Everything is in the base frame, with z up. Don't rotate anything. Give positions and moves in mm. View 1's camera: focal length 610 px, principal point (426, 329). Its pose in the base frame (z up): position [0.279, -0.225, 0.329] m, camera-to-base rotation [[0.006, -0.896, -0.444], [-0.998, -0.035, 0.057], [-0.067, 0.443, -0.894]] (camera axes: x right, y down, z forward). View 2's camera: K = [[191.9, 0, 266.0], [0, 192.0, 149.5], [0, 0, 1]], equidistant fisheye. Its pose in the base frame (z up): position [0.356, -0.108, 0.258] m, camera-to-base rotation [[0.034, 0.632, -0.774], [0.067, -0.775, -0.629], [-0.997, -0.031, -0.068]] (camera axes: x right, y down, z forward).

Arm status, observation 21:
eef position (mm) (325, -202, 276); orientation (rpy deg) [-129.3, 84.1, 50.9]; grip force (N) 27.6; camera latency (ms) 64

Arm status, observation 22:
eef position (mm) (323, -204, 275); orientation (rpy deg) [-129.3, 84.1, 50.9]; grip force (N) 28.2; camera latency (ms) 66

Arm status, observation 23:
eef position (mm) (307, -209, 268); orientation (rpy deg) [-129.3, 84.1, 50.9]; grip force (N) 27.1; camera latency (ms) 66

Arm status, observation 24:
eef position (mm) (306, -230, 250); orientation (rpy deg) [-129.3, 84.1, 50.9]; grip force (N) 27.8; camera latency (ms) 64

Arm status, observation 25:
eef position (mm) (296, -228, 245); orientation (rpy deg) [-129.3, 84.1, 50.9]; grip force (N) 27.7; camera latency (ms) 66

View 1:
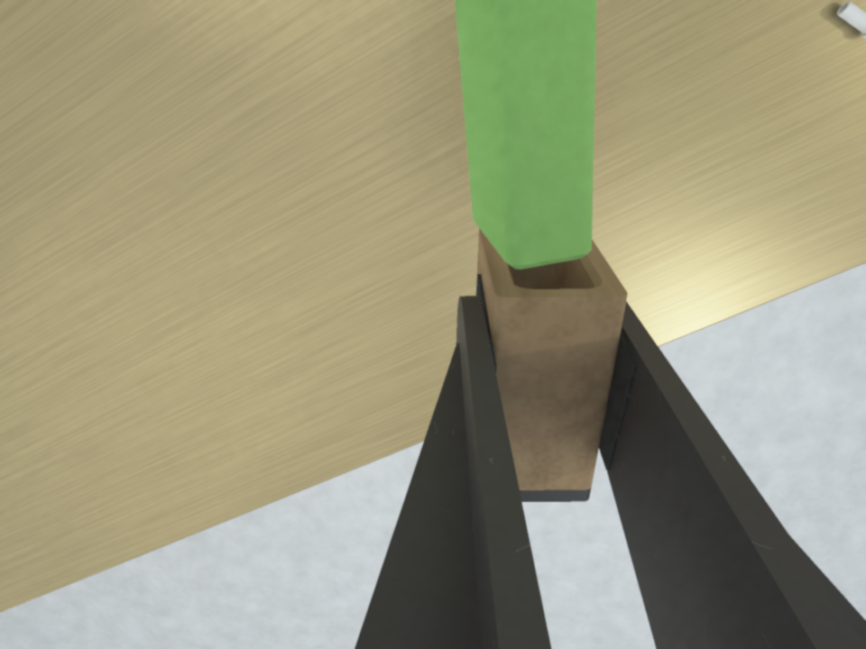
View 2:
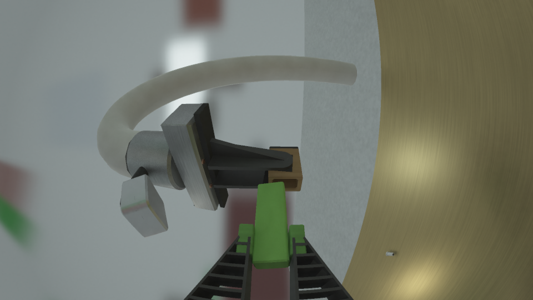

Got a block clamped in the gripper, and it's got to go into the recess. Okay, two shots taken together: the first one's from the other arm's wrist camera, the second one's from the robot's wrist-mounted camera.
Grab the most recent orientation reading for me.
[-129.3, 84.1, 50.9]
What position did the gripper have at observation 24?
(306, -230, 250)
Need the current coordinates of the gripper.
(296, -228, 245)
